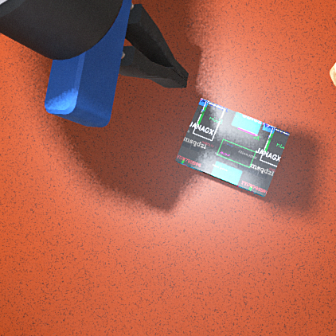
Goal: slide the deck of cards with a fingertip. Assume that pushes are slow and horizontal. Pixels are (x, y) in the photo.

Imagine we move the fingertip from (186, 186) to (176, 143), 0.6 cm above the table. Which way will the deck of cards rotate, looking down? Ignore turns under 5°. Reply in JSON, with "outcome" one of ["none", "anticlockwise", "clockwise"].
{"outcome": "clockwise"}
